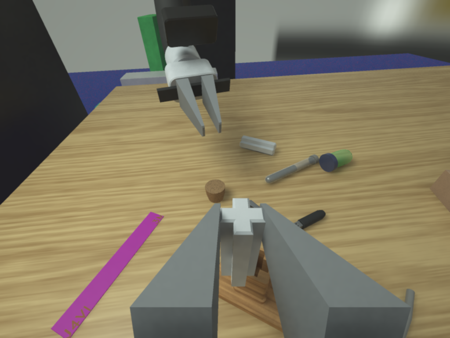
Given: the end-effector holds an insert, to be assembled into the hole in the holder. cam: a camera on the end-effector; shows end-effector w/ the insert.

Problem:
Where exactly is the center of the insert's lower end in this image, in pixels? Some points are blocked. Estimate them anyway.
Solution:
(237, 269)

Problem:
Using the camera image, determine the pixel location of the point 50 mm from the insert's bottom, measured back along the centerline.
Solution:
(240, 231)

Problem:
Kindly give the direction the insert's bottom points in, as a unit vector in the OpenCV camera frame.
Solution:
[0.00, 0.77, 0.64]

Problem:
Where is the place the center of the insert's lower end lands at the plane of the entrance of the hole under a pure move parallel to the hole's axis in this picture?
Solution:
(237, 282)

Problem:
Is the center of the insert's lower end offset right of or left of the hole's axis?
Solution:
Left

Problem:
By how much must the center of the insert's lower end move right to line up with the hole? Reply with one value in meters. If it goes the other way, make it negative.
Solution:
0.014

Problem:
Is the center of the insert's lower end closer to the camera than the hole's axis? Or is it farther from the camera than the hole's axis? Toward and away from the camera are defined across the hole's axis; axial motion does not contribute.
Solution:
Closer

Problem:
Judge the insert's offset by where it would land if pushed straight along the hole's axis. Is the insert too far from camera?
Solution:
No

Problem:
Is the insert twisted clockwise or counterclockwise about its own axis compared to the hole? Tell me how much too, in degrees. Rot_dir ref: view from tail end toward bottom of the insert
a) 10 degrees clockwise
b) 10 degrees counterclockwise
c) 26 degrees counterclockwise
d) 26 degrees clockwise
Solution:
c

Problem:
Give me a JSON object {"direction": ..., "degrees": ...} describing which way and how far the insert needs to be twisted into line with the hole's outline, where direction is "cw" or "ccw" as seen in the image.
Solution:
{"direction": "cw", "degrees": 26}

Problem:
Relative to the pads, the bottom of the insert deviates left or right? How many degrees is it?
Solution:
0 degrees

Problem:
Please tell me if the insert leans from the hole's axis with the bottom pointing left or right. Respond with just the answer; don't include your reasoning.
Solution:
Left

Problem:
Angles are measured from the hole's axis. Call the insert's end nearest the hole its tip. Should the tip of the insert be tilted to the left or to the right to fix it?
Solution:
The tip should be tilted to the right.
